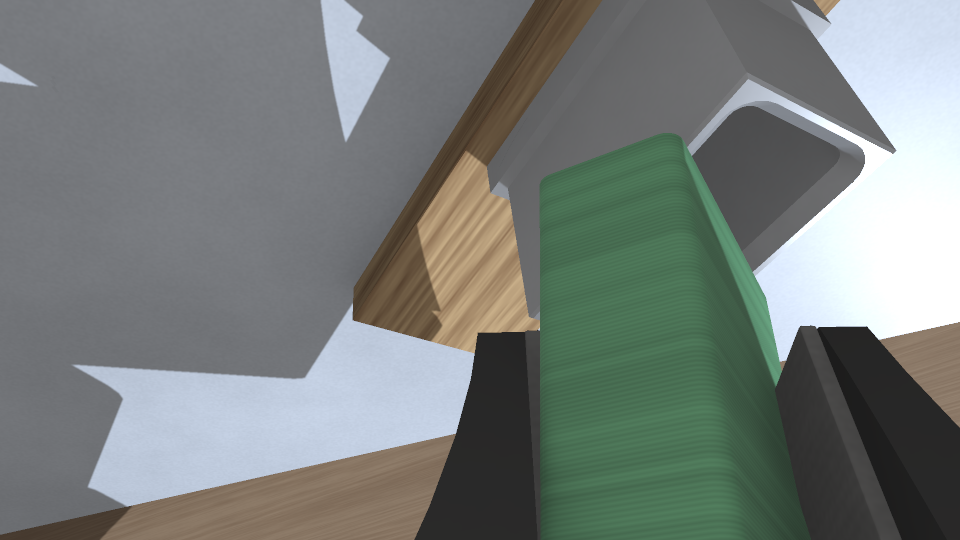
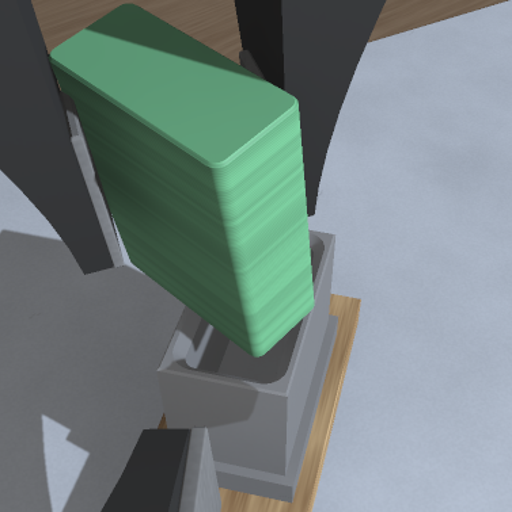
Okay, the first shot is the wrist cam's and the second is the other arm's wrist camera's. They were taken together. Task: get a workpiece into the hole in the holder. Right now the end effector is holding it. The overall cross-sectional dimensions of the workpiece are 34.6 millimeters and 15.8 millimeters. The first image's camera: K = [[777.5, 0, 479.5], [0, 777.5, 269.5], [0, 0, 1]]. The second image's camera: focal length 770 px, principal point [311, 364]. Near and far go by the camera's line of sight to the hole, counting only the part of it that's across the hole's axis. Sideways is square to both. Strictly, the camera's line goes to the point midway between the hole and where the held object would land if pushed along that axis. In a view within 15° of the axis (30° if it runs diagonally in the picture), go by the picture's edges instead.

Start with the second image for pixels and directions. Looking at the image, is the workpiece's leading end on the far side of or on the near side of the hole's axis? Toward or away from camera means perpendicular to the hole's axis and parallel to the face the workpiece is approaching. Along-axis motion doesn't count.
far side
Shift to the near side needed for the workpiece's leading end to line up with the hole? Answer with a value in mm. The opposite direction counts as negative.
1.4
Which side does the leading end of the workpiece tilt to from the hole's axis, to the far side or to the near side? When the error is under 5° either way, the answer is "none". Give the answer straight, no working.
far side
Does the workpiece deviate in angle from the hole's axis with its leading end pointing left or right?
right
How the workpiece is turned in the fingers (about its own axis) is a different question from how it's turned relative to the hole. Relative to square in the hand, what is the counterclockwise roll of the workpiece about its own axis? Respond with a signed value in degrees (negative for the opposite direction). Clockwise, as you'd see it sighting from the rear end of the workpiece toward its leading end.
29.2
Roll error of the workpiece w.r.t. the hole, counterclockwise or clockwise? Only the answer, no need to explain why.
counterclockwise
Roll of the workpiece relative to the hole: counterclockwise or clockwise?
counterclockwise
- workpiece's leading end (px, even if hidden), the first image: [661, 245]
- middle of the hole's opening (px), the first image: [698, 243]
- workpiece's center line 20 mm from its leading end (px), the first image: [680, 398]
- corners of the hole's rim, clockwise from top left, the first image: [749, 110], [855, 163], [660, 341], [563, 311]
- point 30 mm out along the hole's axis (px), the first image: [783, 463]
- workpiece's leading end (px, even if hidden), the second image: [220, 281]
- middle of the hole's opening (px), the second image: [253, 295]
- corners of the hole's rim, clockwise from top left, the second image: [236, 226], [316, 241], [273, 376], [180, 358]
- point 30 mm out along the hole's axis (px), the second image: [250, 162]
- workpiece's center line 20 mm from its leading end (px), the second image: [201, 207]
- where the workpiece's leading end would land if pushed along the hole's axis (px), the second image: [220, 291]
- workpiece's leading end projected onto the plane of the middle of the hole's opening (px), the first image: [656, 230]
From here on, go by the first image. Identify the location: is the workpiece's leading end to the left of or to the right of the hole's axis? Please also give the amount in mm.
left, 4.0 mm
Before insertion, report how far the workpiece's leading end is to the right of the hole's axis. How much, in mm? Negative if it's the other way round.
-4.0
